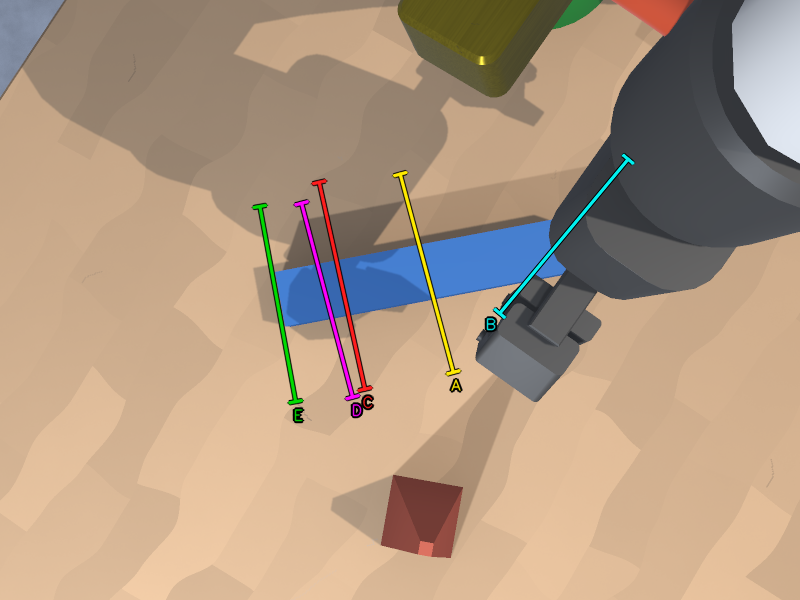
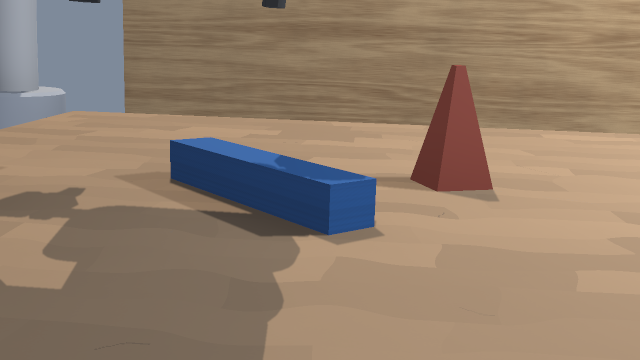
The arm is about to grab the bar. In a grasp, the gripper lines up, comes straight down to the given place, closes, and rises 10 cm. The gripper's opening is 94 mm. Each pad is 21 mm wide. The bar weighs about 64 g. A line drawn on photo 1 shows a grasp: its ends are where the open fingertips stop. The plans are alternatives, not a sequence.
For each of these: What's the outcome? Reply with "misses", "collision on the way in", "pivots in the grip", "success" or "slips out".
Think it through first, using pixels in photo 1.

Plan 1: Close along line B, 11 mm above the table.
Open fingertips: [499, 313] and [628, 159]
Way in: clear.
The fingers overlap it by 10 mm from their tips.
They meet a corner or a slope.
That's too steep for friction to hold.
Answer: slips out

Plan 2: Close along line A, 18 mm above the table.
Open fingertips: [400, 174] and [453, 372]
Way in: clear.
The fingers overlap it by 3 mm from their tips.
Width at the pads: 26 mm
Once gripped, the pads press on it head-on.
Weight: about 64 g
Center of mass: [425, 273], 1 mm horizontally from the middle of where it's gripped
The pads can hold that.
Answer: success

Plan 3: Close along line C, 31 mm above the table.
Open fingertips: [319, 182] and [364, 389]
Way in: clear.
Between the pads: nothing. They close 10 mm short of it.
Answer: misses
